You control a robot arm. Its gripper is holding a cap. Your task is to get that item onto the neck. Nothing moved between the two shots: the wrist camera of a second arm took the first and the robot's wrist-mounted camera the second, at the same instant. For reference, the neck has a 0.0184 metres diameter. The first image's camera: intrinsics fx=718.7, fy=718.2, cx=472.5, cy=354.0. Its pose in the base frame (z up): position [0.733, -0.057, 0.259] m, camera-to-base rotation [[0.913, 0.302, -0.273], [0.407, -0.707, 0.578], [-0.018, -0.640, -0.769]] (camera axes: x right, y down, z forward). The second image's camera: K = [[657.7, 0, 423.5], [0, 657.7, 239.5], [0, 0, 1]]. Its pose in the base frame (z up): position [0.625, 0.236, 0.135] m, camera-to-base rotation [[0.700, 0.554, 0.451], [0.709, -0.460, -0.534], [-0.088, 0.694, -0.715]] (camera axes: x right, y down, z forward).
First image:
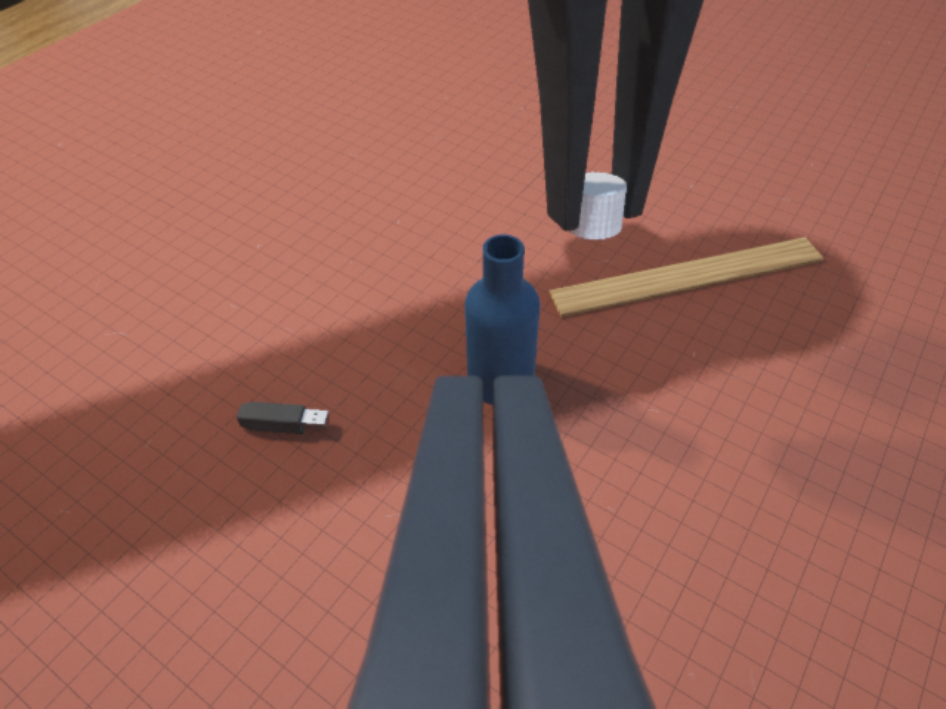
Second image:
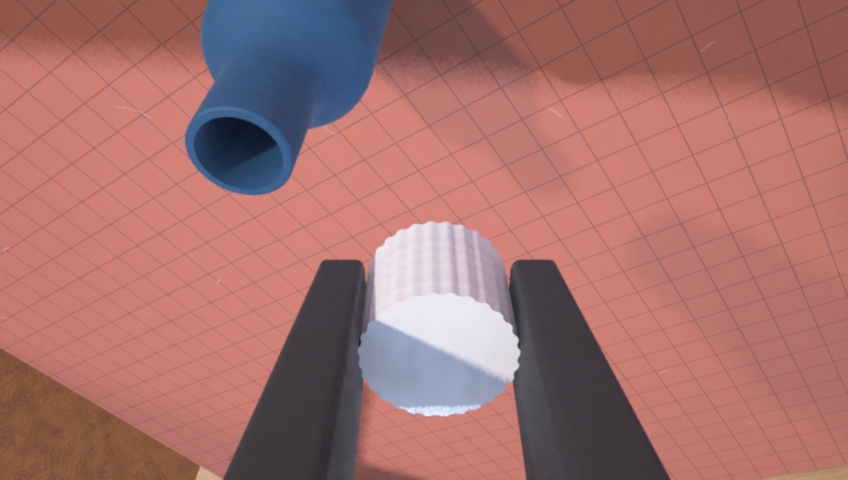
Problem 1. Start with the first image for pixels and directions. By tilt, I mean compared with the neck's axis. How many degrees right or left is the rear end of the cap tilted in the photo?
2° left.
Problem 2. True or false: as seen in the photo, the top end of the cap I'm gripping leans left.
True
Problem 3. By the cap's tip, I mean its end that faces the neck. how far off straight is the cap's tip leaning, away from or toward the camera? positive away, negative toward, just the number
-13°
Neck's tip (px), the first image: (503, 247)
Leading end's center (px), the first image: (593, 226)
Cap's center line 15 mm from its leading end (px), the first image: (596, 192)
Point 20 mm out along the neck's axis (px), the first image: (504, 211)
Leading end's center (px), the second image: (436, 281)
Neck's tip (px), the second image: (238, 154)
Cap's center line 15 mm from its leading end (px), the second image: (438, 340)
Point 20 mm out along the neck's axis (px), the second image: (199, 237)
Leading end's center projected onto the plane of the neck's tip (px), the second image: (441, 231)
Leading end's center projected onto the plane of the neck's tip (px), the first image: (590, 248)
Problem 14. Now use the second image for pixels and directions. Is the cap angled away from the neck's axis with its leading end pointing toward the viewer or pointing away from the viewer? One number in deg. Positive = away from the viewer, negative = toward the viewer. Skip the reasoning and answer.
13
